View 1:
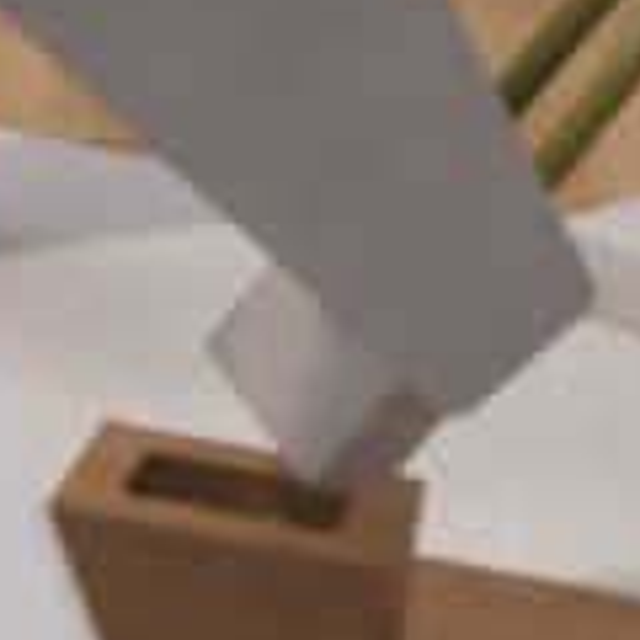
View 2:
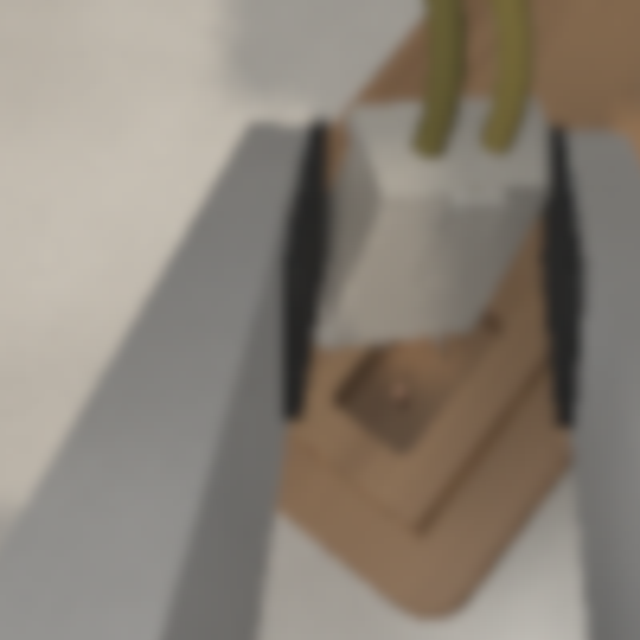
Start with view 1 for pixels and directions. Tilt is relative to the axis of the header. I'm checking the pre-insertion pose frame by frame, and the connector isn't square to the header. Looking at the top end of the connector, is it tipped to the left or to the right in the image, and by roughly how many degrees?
To the right, about 28°
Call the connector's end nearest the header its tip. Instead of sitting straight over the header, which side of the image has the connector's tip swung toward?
Left
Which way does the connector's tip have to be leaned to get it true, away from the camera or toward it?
Toward
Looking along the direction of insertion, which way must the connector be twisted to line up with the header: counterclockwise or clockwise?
counterclockwise
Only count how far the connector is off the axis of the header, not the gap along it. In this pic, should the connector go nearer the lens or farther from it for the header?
Nearer
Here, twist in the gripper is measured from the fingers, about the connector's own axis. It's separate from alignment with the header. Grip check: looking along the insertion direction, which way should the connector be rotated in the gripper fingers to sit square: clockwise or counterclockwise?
Clockwise
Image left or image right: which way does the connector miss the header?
Image right
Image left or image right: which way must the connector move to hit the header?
Image left
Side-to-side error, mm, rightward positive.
2.9 mm
